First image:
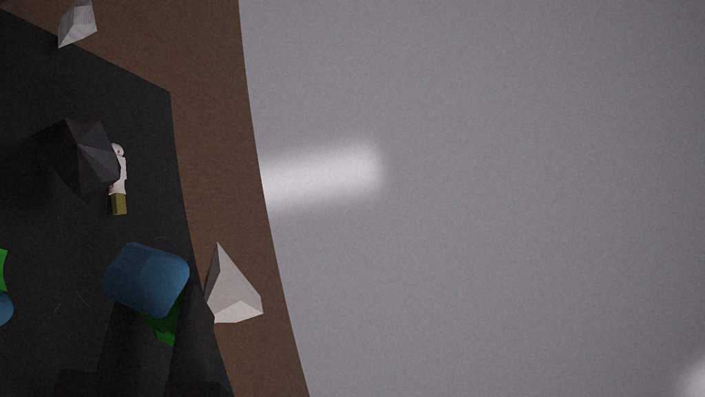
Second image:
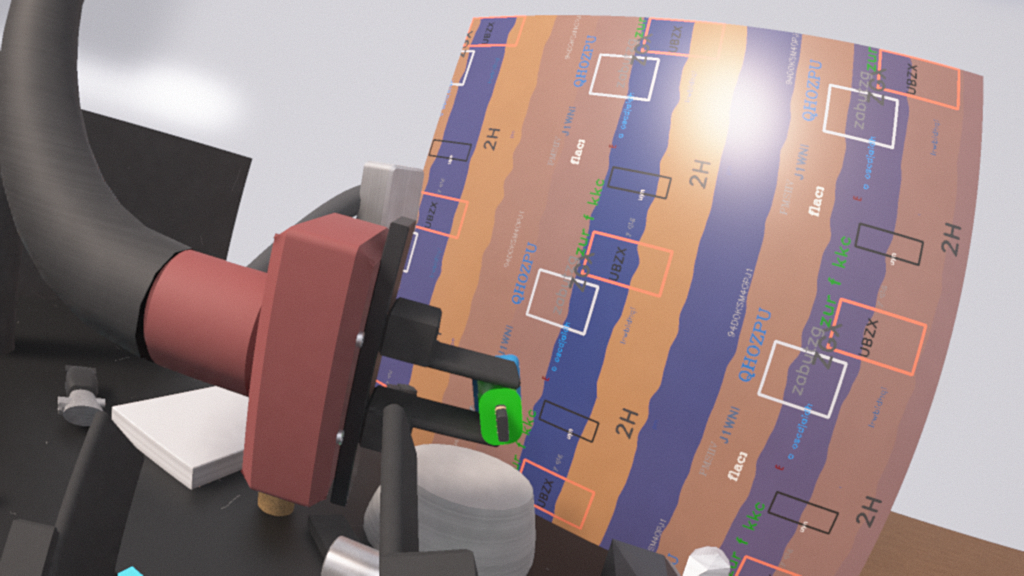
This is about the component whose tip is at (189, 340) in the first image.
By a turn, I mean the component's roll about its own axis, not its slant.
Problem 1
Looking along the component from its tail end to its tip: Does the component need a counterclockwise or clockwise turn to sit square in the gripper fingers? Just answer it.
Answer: counterclockwise

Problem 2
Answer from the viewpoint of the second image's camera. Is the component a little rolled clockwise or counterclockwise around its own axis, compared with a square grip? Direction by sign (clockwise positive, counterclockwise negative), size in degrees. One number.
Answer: -20

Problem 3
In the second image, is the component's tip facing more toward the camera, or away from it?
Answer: toward
